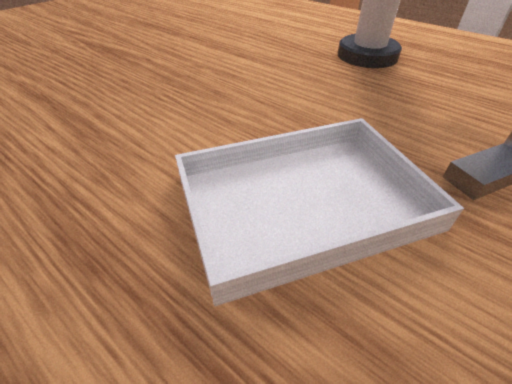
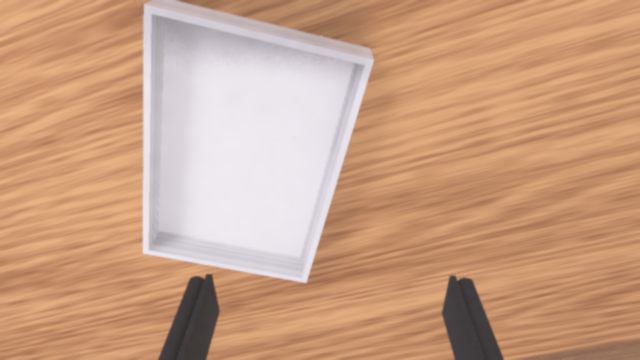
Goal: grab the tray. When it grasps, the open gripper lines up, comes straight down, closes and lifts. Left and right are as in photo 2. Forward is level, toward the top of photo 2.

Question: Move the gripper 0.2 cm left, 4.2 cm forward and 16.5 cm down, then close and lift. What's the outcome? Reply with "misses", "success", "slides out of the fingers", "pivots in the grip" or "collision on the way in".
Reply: collision on the way in
